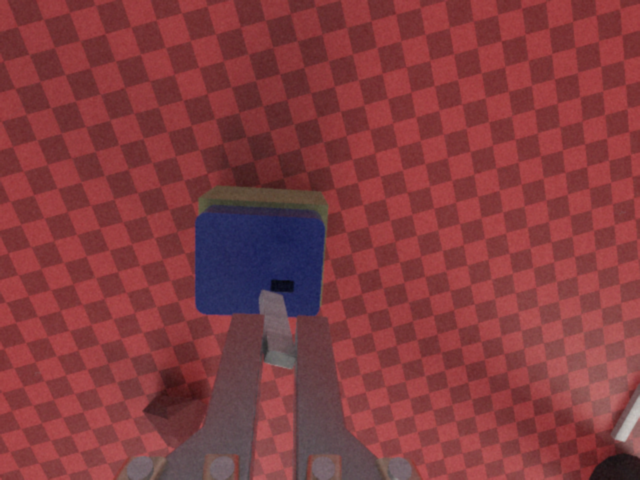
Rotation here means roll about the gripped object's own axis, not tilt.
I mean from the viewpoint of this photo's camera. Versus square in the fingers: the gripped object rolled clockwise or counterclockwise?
Clockwise

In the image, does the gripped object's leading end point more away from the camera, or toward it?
Away
